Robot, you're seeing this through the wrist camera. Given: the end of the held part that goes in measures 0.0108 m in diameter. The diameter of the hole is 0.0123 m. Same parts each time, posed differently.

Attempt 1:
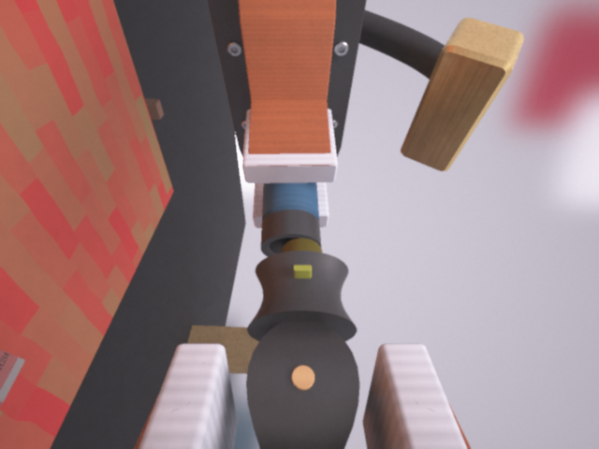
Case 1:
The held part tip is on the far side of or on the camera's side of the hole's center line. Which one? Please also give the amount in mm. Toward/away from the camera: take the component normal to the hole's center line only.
camera's side, 6.4 mm
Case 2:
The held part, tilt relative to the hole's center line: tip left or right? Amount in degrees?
right, 2°
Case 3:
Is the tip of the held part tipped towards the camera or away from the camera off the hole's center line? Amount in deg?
away, 16°
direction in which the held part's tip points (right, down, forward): [0.00, -0.68, 0.73]

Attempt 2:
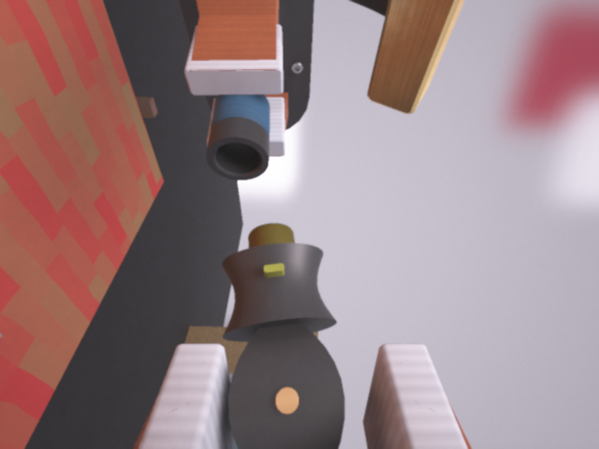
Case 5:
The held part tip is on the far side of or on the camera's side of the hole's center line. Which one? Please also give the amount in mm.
camera's side, 2.1 mm
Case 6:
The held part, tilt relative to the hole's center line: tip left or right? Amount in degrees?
left, 6°
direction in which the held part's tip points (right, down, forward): [-0.13, -0.85, 0.52]

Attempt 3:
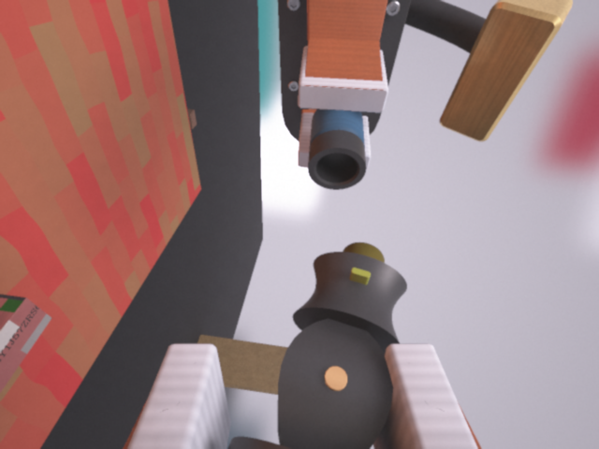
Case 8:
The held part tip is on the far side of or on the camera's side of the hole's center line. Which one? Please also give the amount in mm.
far side, 4.5 mm
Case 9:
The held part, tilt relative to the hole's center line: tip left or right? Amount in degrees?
right, 12°
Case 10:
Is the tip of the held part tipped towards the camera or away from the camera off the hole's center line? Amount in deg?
away, 13°
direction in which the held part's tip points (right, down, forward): [0.32, -0.65, 0.69]

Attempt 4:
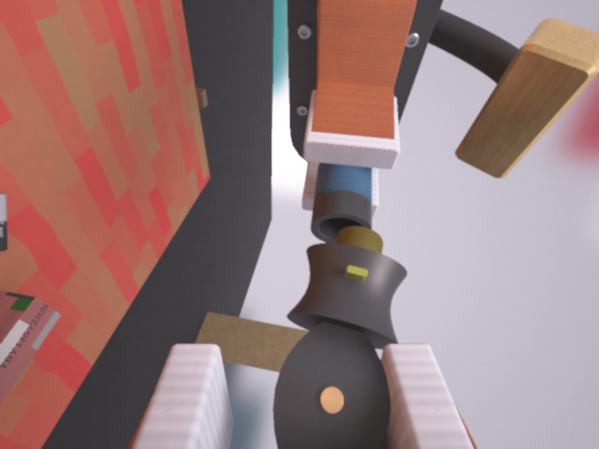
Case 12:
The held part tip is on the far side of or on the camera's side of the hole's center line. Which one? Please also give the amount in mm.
camera's side, 11.6 mm
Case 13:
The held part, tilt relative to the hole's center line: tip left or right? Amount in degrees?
right, 9°
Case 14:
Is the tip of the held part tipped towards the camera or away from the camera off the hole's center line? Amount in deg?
away, 1°
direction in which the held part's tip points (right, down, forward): [0.27, -0.82, 0.51]

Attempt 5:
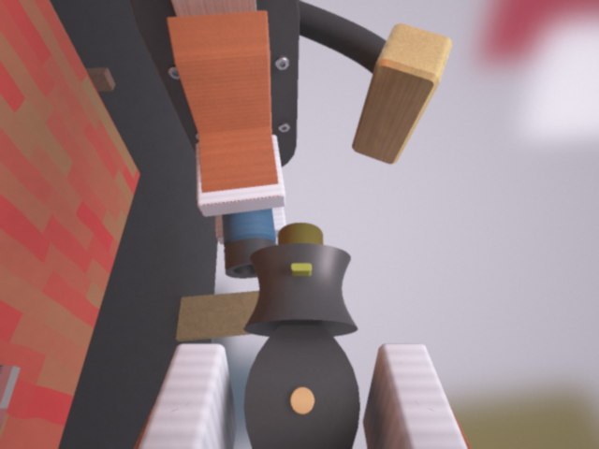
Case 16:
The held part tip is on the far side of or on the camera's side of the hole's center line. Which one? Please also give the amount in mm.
camera's side, 29.0 mm
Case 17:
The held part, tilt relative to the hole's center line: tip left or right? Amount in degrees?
right, 9°
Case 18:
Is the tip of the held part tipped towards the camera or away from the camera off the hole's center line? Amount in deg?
away, 8°
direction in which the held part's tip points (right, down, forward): [0.00, -0.85, 0.53]

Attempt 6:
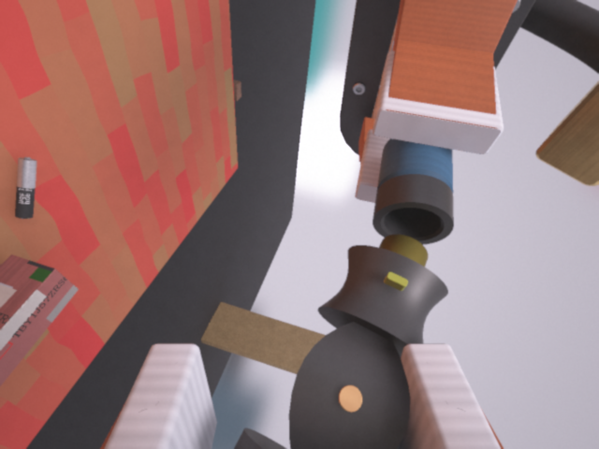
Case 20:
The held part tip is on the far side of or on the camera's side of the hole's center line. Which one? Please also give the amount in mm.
far side, 4.0 mm
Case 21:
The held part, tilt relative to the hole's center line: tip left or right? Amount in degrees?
right, 14°
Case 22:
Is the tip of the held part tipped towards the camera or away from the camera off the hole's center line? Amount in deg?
away, 4°
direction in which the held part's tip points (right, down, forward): [0.47, -0.75, 0.46]

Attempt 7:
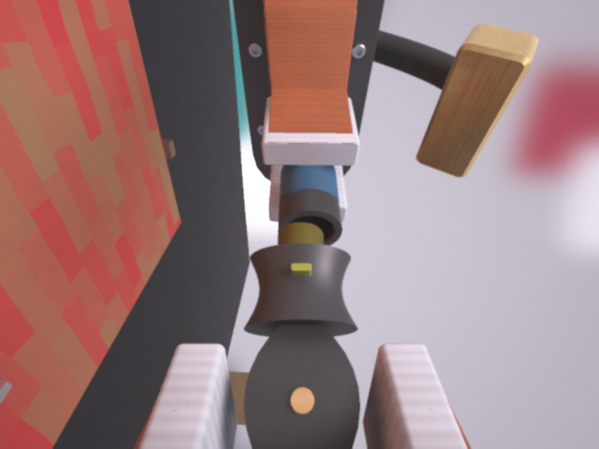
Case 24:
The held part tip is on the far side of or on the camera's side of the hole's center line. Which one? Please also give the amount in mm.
camera's side, 7.3 mm
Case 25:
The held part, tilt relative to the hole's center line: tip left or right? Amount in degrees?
0°
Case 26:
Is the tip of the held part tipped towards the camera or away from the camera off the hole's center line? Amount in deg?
towards, 7°
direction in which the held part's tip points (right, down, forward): [0.00, -0.85, 0.53]

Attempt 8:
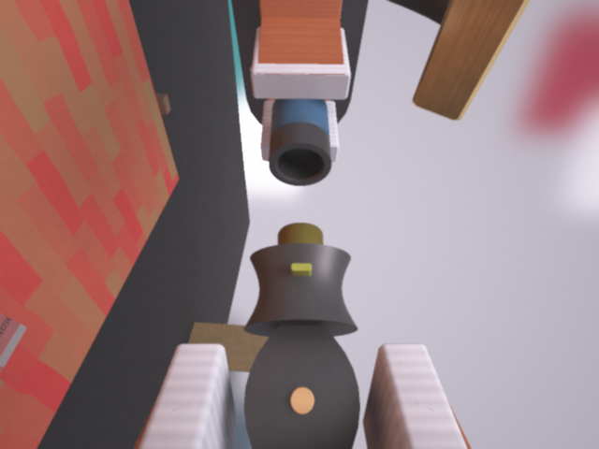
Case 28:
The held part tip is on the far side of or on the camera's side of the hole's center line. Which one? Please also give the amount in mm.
0.0 mm
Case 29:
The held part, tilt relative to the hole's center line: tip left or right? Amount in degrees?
0°
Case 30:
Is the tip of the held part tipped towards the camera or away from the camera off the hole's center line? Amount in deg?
0°
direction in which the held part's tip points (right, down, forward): [0.00, -0.85, 0.53]
